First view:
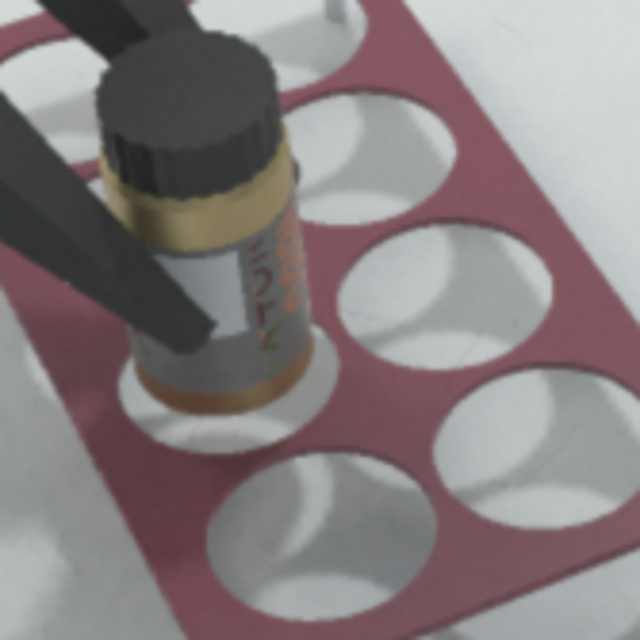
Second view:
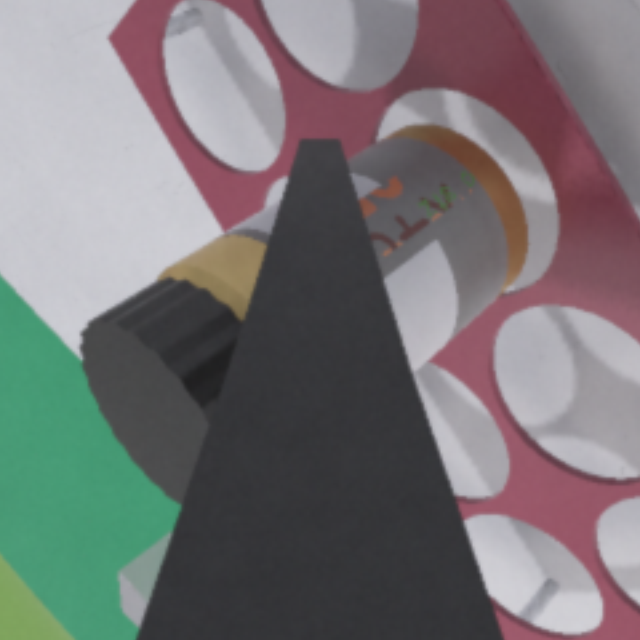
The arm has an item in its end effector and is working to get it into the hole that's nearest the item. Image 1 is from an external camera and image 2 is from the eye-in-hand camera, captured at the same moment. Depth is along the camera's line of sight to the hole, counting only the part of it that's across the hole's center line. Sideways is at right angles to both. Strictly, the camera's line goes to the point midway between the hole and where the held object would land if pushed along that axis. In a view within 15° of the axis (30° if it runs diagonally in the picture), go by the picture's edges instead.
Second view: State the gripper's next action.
It's lined up and straight, so push it straight in.
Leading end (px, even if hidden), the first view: (224, 358)
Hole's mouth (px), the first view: (228, 371)
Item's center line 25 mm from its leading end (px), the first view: (210, 262)
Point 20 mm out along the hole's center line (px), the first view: (217, 295)
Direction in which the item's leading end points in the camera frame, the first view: [0.05, 0.78, 0.62]
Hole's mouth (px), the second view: (457, 197)
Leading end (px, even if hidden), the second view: (452, 208)
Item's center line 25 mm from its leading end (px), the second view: (360, 276)
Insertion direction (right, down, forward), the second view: [0.67, -0.38, 0.64]
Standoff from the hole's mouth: 3 mm
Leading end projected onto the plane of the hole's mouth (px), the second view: (460, 202)
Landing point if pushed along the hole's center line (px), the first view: (226, 368)
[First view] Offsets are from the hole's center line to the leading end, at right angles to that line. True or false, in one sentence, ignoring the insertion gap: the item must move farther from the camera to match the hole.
False, it must not move farther from the camera.
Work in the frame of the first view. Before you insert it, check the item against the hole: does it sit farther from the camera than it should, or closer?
Farther
